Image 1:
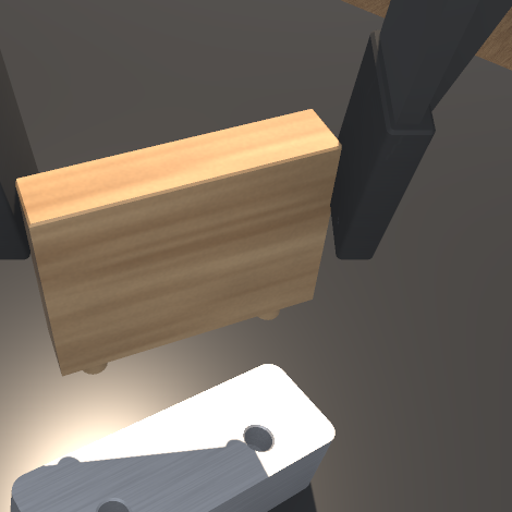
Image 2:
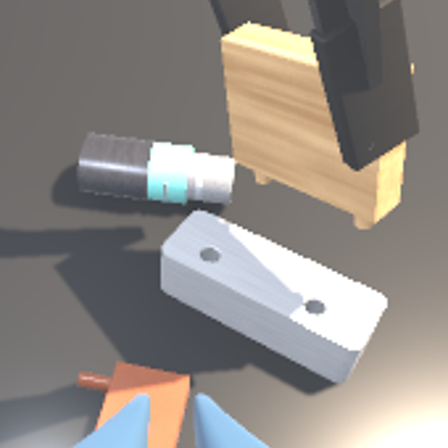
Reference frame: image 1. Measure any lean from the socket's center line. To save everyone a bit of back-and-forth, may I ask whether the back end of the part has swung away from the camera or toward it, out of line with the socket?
Toward
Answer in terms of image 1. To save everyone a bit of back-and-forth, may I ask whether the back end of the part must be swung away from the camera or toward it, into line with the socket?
Away
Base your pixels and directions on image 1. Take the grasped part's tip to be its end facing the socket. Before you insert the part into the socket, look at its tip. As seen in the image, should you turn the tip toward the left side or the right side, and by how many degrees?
The left side, 8 degrees
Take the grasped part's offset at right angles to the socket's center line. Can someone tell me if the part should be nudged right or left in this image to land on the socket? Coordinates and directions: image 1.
It should be nudged right.
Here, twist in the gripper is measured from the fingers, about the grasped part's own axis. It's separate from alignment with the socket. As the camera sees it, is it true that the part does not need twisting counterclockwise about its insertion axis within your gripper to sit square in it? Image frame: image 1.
Yes
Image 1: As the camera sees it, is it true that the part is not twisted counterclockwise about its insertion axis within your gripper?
No
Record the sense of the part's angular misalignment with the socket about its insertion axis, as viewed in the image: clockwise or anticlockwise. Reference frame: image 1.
clockwise
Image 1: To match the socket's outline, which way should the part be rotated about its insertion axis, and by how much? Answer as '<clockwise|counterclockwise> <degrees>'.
counterclockwise 14
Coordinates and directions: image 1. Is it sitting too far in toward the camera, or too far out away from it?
Too far out away from it
